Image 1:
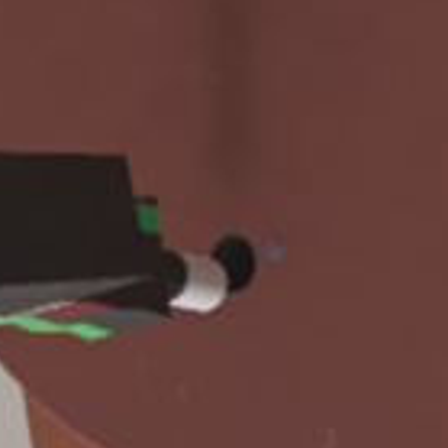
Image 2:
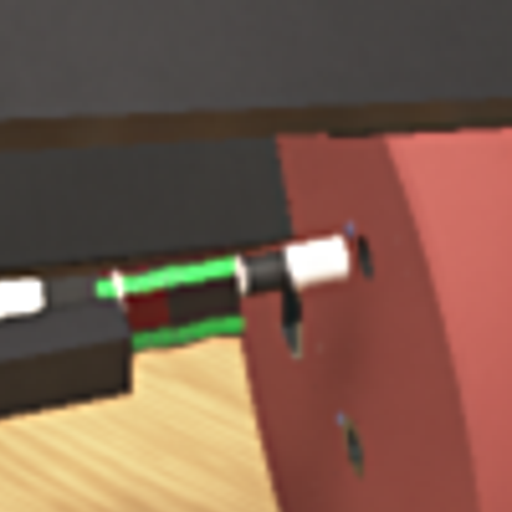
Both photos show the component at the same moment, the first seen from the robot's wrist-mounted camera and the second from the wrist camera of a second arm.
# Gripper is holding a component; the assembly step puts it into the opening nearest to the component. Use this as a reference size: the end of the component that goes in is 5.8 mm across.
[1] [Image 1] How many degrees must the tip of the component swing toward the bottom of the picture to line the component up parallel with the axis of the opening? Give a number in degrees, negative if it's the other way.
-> -7
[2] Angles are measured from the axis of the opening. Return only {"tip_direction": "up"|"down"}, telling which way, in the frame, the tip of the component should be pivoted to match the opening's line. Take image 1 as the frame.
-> {"tip_direction": "up"}
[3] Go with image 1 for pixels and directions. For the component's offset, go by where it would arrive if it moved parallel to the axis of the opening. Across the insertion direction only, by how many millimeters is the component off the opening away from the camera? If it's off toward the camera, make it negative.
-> +1 mm
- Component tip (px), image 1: (206, 284)
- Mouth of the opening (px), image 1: (232, 263)
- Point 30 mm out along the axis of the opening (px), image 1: (51, 263)
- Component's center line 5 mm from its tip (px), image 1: (181, 279)
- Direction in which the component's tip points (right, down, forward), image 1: [0.65, 0.11, 0.75]
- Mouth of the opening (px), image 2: (364, 257)
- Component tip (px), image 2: (343, 257)
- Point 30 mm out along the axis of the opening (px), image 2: (164, 298)
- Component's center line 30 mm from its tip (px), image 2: (137, 297)
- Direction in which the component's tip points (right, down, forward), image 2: [0.97, -0.18, 0.17]
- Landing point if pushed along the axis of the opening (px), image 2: (368, 252)
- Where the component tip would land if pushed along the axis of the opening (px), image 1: (226, 284)
